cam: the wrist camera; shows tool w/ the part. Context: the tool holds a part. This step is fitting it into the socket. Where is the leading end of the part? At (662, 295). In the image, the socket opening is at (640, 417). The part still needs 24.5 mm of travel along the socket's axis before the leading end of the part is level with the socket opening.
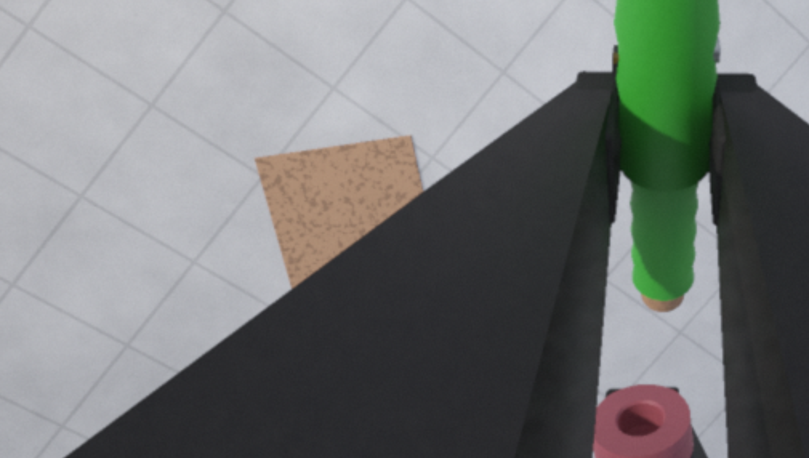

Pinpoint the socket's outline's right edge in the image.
(663, 414)
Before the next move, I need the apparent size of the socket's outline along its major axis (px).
46 px
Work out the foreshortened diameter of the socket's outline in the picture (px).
32 px
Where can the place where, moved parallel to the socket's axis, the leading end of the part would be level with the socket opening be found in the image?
(675, 416)
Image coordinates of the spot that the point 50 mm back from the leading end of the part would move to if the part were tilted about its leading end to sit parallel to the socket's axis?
(632, 3)
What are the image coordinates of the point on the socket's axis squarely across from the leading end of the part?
(626, 297)
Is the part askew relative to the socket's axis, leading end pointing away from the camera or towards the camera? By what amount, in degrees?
away, 21 degrees
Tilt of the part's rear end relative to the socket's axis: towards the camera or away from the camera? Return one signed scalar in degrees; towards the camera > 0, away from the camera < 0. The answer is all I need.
21
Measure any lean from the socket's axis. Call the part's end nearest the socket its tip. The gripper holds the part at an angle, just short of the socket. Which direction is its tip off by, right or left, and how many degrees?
Left, 4 degrees
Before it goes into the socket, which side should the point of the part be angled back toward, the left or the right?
It should be angled back toward the right.
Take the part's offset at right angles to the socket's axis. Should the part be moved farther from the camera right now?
Yes
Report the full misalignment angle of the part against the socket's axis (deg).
21 degrees
